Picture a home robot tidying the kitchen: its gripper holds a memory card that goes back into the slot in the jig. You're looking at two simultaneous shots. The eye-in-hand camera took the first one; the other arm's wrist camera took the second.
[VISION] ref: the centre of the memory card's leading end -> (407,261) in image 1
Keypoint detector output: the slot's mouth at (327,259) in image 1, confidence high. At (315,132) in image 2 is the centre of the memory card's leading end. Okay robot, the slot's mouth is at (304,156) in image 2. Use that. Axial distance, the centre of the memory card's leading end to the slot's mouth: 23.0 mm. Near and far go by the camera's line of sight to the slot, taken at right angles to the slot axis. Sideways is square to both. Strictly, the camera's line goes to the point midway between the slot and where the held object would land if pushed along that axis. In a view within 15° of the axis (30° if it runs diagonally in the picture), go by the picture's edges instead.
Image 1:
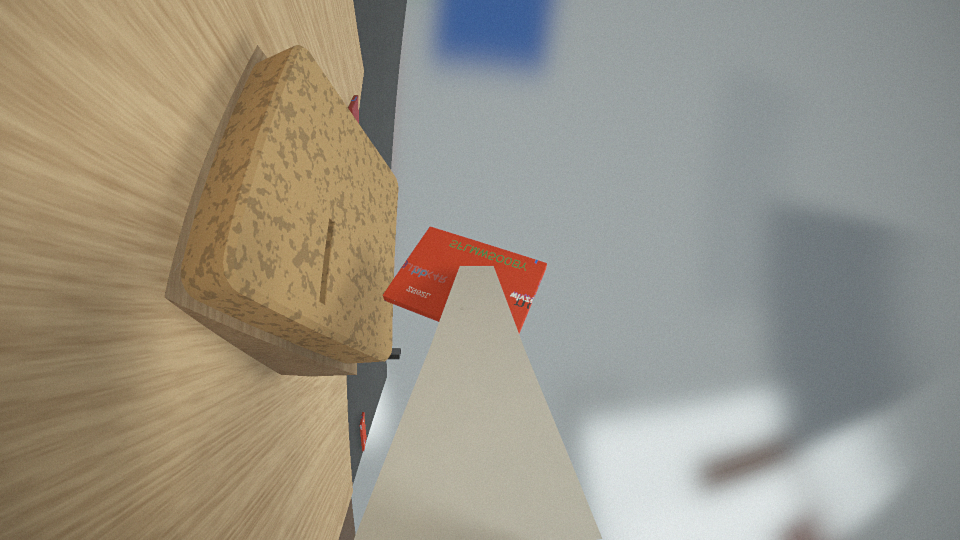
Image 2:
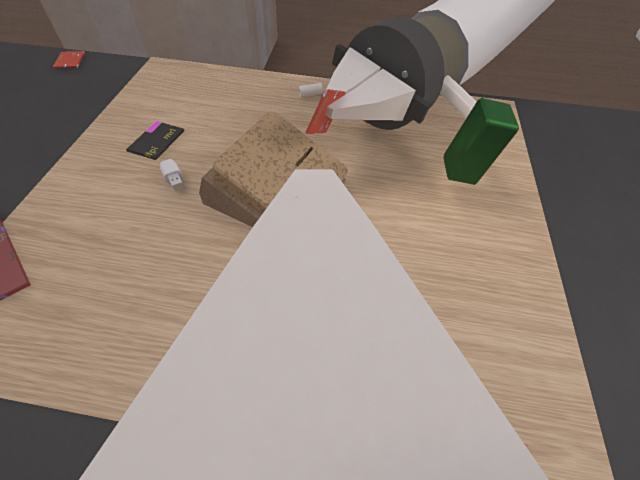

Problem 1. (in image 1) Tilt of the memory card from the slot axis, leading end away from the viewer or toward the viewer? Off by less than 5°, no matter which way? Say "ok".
away

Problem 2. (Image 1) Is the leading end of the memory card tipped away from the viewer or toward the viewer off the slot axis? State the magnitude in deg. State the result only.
6° away

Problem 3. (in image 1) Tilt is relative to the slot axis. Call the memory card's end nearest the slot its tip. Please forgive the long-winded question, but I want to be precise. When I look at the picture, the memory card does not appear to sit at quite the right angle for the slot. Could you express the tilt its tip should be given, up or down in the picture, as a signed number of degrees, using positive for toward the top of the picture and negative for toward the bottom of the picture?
-26°

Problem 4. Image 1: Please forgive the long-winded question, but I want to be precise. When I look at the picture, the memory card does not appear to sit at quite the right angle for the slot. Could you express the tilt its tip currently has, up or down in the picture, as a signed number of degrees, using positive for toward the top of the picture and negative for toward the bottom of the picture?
+26°

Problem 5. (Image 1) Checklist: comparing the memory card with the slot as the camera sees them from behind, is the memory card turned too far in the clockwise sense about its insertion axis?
Yes

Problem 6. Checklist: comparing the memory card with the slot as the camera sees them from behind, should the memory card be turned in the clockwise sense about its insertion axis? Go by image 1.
No

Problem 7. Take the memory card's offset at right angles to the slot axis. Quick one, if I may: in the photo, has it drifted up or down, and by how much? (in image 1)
Down, 3.9 mm

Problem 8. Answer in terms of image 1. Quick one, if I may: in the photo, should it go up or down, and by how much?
Up, 3.9 mm
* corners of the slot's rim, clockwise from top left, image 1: (329,217), (334,222), (325,304), (319,301)
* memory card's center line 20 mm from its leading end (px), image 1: (482,287)
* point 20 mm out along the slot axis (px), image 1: (394,247)
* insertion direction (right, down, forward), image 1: [-0.97, 0.14, 0.19]
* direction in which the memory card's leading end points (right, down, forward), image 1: [-0.92, -0.30, 0.24]
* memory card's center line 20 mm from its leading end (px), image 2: (328,107)
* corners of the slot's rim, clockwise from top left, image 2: (311,146), (313,148), (297,166), (294,164)
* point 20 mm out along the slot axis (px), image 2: (313,139)
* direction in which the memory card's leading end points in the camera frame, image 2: [-0.43, 0.73, 0.53]
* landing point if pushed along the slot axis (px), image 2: (305,152)
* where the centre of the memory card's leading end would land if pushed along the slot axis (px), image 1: (329,273)
